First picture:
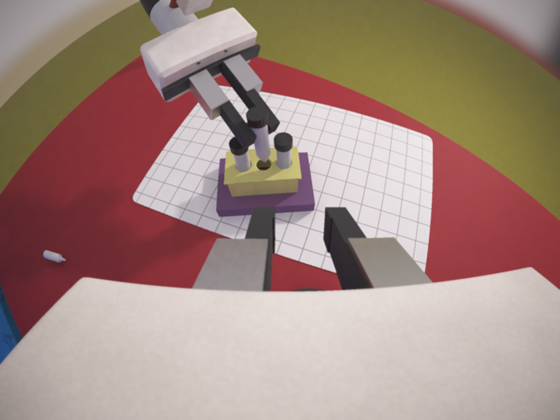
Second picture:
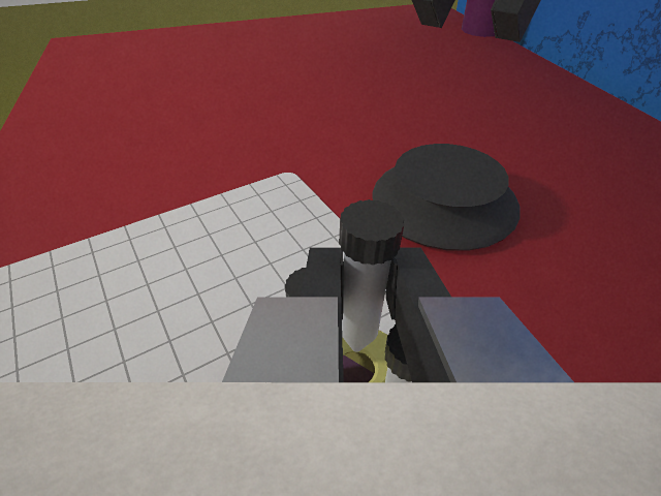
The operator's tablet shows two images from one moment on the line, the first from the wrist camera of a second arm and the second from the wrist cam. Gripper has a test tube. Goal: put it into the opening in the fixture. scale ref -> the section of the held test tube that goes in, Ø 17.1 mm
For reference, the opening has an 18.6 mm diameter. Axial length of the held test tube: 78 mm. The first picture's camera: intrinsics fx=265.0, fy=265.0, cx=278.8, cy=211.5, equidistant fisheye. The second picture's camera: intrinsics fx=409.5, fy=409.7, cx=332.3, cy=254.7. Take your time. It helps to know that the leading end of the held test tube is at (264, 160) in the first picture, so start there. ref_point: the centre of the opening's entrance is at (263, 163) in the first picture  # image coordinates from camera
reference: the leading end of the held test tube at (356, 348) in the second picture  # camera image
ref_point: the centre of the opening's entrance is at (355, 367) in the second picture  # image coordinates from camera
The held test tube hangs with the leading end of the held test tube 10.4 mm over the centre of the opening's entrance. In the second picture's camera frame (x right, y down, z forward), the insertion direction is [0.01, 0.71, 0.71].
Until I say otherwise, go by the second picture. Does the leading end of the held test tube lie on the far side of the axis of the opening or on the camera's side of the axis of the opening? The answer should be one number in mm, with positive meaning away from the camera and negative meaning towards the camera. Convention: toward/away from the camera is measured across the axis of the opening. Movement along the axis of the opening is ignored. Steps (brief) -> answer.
The second picture: tip at (356, 348), opening at (355, 367)
The first picture: tip at (264, 160), opening at (263, 163)
Let g be the gap along the axis, d the offset away from the second picture's camera, and s the offset to the right in the second picture
s ≈ -0.1 mm
In the second picture it looks 8.6 mm out along the axis: 0.5 g + 0.87 d = 8.6
In the first picture it looks 3.5 mm out along the axis: 0.61 g - 0.72 d - 0.33 s = 3.5
Solving: g = 10.3 mm, d = 3.9 mm
Answer: +3.9

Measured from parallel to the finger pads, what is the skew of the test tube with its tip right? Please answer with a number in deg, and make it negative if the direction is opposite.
-2

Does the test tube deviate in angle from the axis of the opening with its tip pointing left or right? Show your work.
Tip at (356, 348)
50 mm back along its center line: (365, 275)
If it were straight, that would be at (361, 275)
The difference has a component of 4.1 px right
At about 2.64 px/mm, that's 4.1 / 2.64 = 1.6 mm
Its top leans asin(1.6 / 50) = 2° that way, so its tip points left
Answer: left
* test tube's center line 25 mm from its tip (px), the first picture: (262, 147)
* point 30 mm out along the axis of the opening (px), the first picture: (261, 148)
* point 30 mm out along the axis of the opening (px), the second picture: (357, 330)
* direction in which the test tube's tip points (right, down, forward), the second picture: [-0.03, 0.71, 0.70]
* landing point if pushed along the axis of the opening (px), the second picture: (355, 359)
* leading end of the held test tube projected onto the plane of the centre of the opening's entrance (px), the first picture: (265, 166)

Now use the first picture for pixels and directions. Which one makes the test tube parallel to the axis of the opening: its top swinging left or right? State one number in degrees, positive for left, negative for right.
-1
